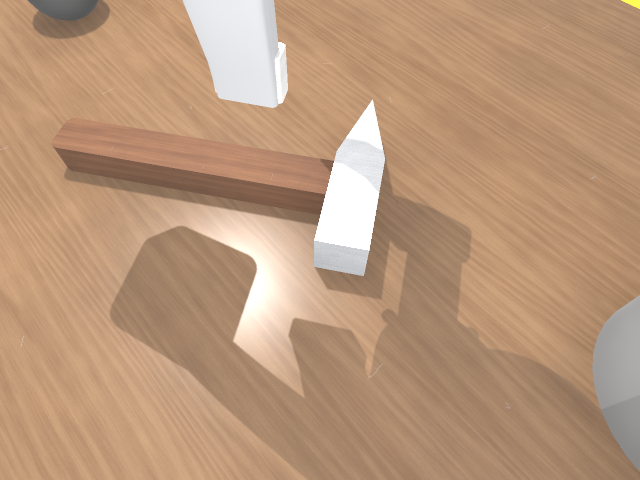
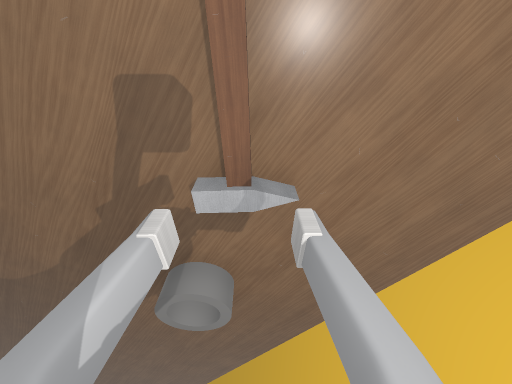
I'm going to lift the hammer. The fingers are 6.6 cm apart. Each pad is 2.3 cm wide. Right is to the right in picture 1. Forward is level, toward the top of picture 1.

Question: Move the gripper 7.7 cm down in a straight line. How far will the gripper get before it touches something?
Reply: All the way
